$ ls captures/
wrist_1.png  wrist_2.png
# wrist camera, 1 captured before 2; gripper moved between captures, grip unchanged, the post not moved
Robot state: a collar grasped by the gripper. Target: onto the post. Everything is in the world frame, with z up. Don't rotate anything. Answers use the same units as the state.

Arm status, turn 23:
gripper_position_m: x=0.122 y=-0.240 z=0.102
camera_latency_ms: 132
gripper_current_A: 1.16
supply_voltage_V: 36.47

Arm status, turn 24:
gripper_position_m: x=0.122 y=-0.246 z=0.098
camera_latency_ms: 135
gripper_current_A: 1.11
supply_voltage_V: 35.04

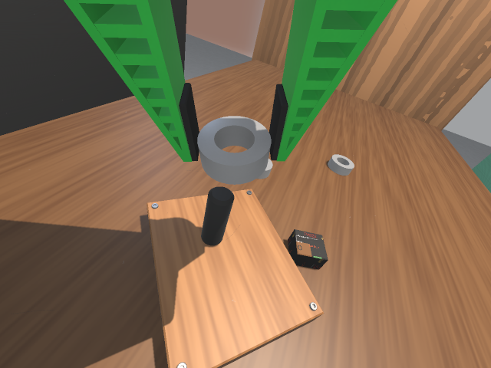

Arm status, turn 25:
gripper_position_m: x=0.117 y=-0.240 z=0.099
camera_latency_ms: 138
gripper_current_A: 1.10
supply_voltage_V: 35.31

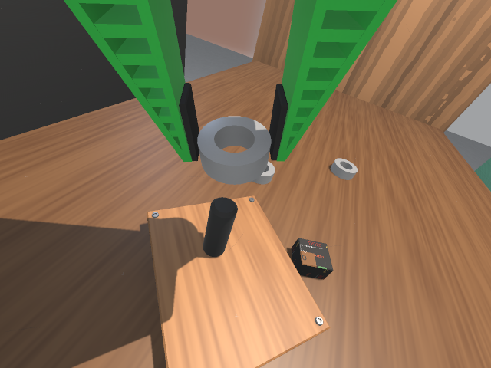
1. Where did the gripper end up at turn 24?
x=0.122 y=-0.246 z=0.098

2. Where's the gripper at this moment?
x=0.117 y=-0.240 z=0.099

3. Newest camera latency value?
138 ms

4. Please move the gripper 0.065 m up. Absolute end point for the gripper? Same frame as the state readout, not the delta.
x=0.117 y=-0.240 z=0.164
